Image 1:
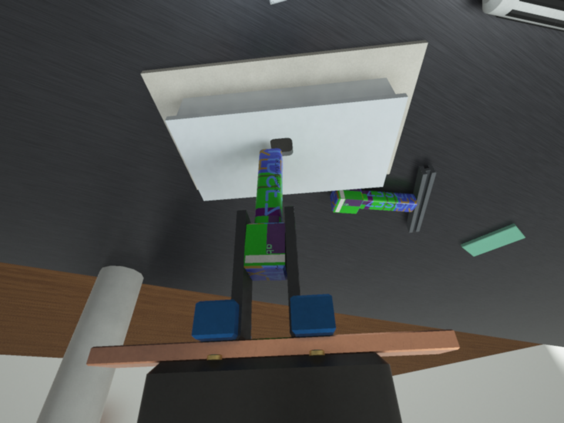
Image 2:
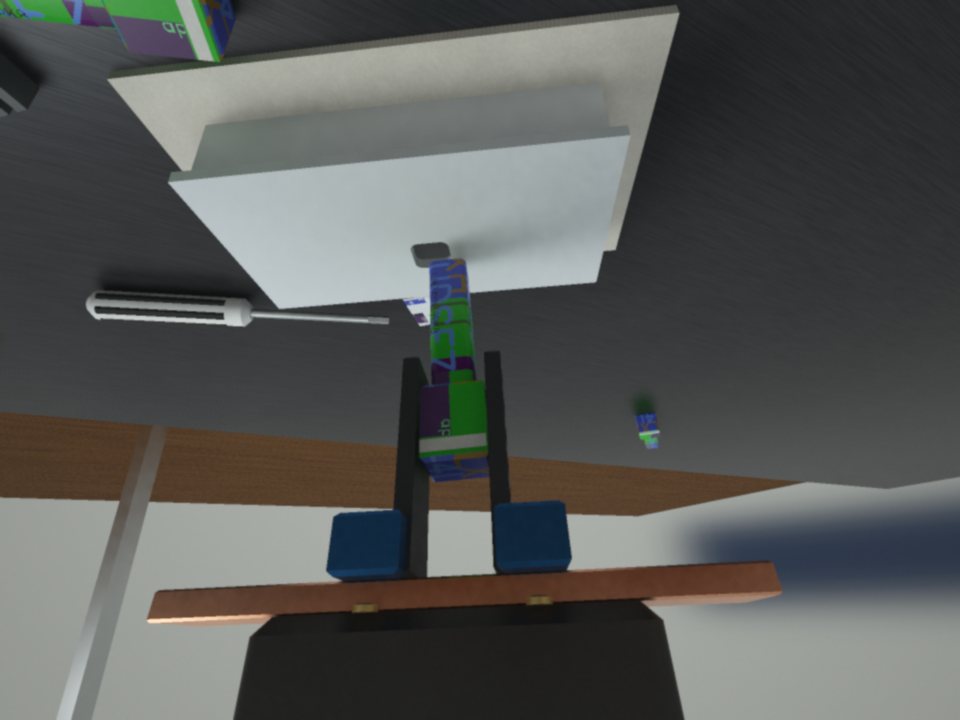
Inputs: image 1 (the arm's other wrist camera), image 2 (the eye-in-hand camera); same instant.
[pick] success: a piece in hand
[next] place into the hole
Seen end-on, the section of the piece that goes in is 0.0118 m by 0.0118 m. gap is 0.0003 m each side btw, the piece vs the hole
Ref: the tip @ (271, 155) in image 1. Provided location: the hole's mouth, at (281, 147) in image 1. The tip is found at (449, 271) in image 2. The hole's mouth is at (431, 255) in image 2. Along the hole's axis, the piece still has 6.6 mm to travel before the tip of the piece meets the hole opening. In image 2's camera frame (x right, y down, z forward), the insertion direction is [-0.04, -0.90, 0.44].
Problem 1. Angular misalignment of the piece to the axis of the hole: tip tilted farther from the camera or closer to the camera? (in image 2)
farther
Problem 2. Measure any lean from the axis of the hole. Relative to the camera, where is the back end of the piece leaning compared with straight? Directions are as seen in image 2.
Toward the camera
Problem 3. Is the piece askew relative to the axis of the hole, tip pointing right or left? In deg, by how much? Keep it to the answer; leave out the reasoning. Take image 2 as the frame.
1.3° left
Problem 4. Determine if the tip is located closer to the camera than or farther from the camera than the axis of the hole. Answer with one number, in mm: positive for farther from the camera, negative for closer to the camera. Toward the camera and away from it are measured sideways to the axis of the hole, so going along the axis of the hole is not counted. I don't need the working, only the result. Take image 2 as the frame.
-1
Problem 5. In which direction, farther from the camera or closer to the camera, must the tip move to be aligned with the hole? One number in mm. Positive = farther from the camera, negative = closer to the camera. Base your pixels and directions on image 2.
1
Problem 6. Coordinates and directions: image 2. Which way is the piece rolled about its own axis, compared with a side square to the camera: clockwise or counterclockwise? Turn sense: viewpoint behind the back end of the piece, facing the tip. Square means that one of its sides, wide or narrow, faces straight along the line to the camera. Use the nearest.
counterclockwise
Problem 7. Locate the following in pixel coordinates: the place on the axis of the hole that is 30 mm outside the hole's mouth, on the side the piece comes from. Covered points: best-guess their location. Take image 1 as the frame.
(282, 186)
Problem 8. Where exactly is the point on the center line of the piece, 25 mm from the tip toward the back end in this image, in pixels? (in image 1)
(269, 193)
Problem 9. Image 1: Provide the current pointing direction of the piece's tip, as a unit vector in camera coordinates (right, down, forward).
[0.01, -0.85, 0.53]
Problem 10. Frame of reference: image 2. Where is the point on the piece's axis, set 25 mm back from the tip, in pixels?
(452, 333)
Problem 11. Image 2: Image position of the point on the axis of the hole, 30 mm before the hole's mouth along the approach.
(431, 334)
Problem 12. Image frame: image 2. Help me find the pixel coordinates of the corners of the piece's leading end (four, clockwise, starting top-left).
(430, 261), (463, 257), (466, 280), (436, 283)
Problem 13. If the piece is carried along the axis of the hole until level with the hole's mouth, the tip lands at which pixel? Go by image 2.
(448, 254)
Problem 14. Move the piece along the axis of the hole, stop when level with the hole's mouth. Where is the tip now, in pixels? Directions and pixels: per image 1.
(271, 147)
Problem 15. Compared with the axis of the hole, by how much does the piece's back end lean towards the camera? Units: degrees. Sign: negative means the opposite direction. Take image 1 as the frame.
-6.7
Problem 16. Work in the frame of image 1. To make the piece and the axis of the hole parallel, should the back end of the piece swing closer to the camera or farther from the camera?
closer
